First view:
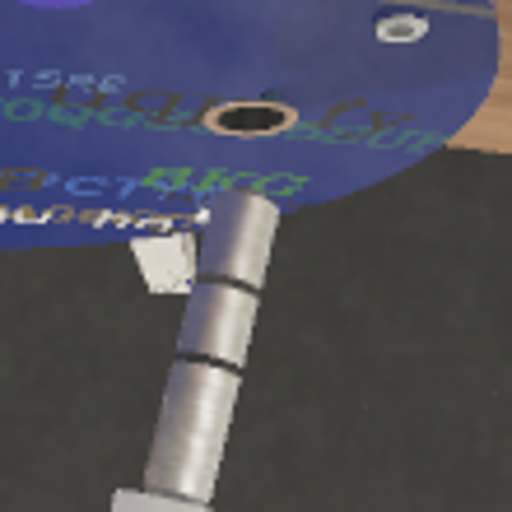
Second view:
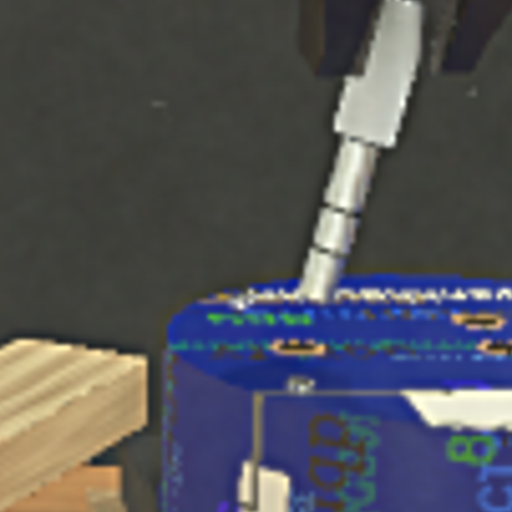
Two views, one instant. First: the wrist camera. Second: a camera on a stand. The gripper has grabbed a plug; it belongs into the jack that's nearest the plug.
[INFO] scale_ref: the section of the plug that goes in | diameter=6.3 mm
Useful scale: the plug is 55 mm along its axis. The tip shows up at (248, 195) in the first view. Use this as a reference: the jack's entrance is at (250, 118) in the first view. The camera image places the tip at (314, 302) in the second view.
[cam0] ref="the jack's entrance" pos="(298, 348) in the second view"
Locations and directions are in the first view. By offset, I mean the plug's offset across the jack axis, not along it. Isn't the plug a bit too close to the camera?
Yes
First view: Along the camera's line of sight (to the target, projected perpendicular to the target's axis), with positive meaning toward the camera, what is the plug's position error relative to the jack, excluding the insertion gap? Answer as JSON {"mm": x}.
{"mm": 4}
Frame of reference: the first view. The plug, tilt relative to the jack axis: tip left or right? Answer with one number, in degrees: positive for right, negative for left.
15
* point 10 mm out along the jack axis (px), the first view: (255, 214)
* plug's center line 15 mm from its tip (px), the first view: (212, 346)
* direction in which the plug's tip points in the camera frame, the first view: [0.25, -0.95, 0.16]
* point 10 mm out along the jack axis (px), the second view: (300, 293)
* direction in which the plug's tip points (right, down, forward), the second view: [-0.26, 0.96, 0.10]
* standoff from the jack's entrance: 0.9 cm
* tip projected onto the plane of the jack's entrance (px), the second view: (312, 353)
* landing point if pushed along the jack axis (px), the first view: (244, 104)
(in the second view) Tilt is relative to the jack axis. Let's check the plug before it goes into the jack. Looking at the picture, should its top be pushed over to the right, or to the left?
Left
